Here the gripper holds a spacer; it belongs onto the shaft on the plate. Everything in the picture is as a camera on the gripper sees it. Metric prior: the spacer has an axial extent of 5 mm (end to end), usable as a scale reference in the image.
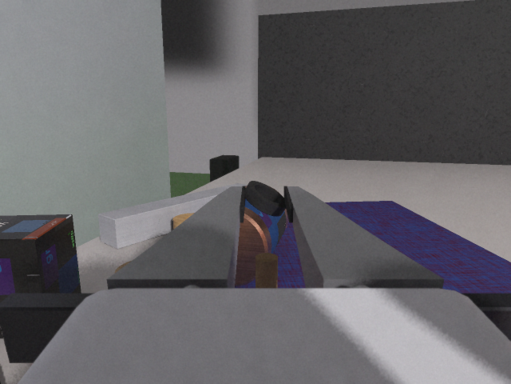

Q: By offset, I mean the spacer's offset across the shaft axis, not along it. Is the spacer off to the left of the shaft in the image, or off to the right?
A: It's off to the left.
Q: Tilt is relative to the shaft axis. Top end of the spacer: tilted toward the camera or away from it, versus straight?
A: Toward
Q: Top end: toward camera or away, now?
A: toward
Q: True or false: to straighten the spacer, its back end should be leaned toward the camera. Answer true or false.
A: false
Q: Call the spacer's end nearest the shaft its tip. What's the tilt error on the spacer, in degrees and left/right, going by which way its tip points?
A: 30° left
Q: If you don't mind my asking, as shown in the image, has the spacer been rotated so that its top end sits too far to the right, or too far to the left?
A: Its top end sits 30° too far to the right.
